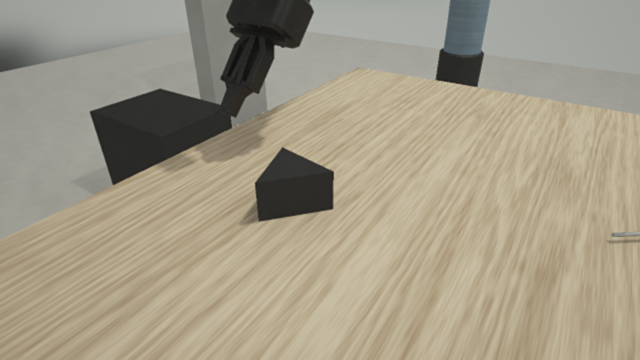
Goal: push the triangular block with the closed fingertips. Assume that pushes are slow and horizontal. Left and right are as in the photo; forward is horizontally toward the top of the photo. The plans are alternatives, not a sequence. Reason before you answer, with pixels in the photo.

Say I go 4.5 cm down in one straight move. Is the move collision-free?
Path of the gripper's tip: (227, 114) to (232, 150)
Height above the table: 5.5 cm to 1.0 cm
Nothing is in the way.
Answer: Yes.

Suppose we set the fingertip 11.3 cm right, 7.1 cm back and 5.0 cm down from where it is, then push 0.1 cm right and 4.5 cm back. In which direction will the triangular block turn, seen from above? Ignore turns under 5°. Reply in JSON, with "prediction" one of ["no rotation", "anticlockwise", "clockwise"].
Center of mass: (291, 185)
Path: (329, 186) to (331, 212)
Looking along the push, its line passes 3.8 cm left of the center of mass.
Pushing on the left turns it clockwise.
Answer: {"prediction": "clockwise"}

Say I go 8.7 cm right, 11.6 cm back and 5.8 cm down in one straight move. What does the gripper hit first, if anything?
Path of the gripper's tip: (227, 114) to (303, 218)
Height above the table: 5.5 cm to -0.3 cm
After 8.2 cm, a finger hits the triangular block at (282, 147).
Answer: The triangular block

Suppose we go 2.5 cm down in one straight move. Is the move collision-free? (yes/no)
Path of the gripper's tip: (227, 114) to (229, 134)
Height above the table: 5.5 cm to 3.1 cm
Nothing is in the way.
Answer: yes

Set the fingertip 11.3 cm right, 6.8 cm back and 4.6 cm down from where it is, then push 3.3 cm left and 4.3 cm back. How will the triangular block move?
Center of mass: (291, 185)
Path: (329, 180) to (295, 204)
Looking along the push, its line passes 1.3 cm left of the center of mass.
Pushing on the left turns it clockwise.
Answer: It slides, and turns clockwise by about 30° (seen from above).

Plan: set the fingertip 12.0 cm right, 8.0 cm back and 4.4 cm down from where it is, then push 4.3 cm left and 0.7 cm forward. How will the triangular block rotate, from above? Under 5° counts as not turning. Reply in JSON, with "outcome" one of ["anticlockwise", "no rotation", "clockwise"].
Center of mass: (291, 185)
Path: (337, 185) to (294, 181)
Looking along the push, its line passes 2.2 cm right of the center of mass.
Pushing on the right turns it counterclockwise.
Answer: {"outcome": "anticlockwise"}

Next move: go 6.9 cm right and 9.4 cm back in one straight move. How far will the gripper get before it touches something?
Path of the gripper's tip: (227, 114) to (282, 152)
Height above the table: 5.5 cm to 5.5 cm
Nothing is in the way.
Answer: All the way
